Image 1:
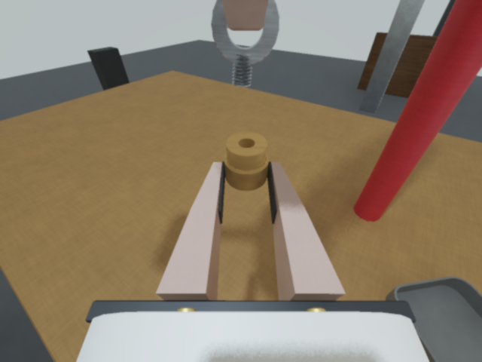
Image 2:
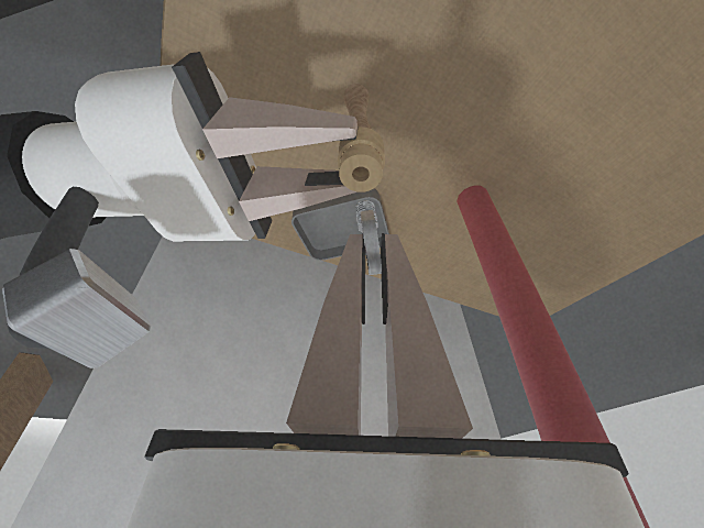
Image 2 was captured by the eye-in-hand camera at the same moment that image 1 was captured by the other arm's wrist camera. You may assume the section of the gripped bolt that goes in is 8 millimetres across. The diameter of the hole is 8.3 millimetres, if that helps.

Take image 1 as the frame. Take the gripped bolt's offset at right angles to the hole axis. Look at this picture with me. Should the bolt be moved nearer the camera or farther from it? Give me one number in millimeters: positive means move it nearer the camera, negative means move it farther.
+2 mm
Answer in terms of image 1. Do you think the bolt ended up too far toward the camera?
No
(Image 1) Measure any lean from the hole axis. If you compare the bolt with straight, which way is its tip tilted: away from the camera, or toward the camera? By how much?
Toward the camera, 6.7 degrees
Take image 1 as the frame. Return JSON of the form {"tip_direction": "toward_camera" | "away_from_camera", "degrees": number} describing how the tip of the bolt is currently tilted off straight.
{"tip_direction": "toward_camera", "degrees": 6.7}
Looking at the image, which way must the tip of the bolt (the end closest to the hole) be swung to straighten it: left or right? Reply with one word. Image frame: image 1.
right
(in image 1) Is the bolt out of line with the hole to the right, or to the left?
left
